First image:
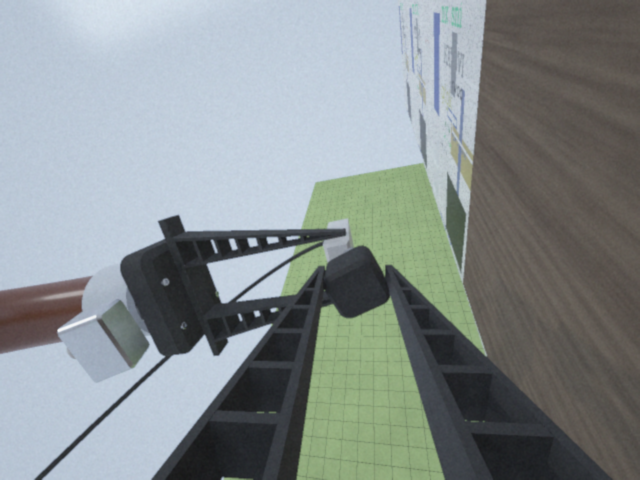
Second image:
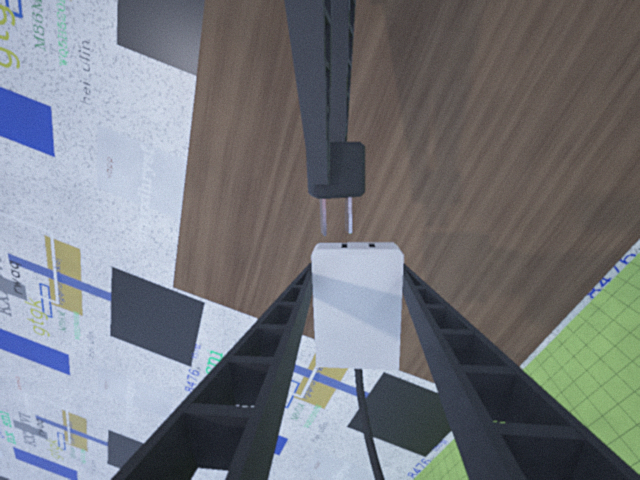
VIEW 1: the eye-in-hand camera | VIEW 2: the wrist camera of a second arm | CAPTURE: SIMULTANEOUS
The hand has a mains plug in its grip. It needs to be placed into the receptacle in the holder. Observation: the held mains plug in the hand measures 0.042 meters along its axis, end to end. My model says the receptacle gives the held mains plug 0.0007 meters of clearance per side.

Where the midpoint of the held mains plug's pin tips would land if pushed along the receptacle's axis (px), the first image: (353, 256)

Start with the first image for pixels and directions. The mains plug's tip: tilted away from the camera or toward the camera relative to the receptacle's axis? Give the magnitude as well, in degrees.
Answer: Away, 0.3°
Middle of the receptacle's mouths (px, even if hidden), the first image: (344, 274)
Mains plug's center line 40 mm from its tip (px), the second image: (334, 148)
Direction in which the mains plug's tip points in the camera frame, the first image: [0.09, -0.29, 0.95]

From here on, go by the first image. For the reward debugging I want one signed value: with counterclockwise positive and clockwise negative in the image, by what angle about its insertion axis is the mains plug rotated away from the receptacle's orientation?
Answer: 17.4°

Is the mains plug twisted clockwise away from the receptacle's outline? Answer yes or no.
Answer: No

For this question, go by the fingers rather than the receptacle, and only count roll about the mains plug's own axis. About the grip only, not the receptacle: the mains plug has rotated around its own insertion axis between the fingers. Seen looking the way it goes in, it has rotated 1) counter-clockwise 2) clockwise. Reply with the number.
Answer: 1

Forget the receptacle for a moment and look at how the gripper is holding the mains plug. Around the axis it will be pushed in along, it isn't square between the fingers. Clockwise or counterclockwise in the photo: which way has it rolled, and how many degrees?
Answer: counterclockwise, 27.8 degrees
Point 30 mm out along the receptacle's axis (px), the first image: (344, 298)
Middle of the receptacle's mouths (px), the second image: (358, 245)
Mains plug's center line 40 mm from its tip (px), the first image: (356, 290)
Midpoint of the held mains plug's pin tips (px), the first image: (353, 258)
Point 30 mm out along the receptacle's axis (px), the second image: (358, 179)
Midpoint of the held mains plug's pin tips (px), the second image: (336, 233)

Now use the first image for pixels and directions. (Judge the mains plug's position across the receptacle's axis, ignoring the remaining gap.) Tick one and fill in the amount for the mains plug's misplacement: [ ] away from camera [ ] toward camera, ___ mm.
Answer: Toward camera, 12 mm

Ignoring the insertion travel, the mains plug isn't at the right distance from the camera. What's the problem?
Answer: It's too close to the camera.
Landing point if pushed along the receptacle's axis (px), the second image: (336, 241)
